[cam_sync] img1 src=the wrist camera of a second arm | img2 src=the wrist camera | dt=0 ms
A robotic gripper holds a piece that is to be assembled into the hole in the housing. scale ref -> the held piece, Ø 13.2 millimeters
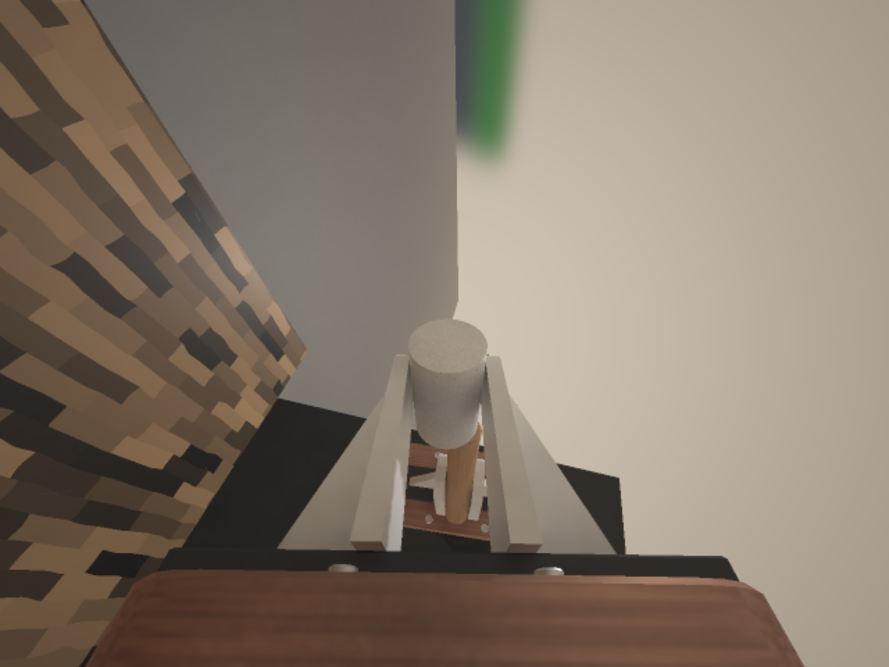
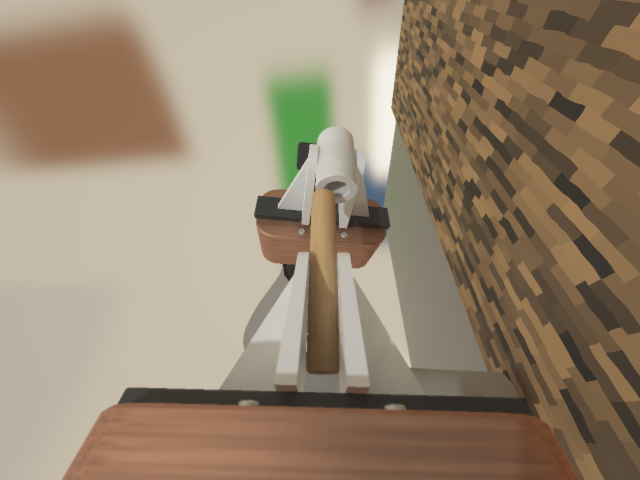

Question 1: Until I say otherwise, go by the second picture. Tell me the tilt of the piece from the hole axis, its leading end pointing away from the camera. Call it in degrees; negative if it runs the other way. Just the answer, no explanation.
0

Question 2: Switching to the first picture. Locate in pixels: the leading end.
(465, 427)

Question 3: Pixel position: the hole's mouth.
(446, 420)

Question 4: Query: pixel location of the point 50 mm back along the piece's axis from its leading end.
(459, 484)

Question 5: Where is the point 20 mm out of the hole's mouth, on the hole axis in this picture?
(446, 447)

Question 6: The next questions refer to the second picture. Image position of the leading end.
(323, 195)

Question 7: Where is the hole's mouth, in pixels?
(336, 190)

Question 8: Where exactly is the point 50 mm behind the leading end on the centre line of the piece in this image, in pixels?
(323, 280)

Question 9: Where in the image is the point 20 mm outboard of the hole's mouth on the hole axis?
(336, 219)

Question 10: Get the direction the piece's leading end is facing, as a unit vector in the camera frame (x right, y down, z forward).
[0.01, -0.88, 0.48]

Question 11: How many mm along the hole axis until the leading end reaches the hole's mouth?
3.5 mm

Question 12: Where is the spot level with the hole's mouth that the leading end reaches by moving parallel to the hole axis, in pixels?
(323, 190)

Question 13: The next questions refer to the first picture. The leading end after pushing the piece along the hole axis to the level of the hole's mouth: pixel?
(465, 422)
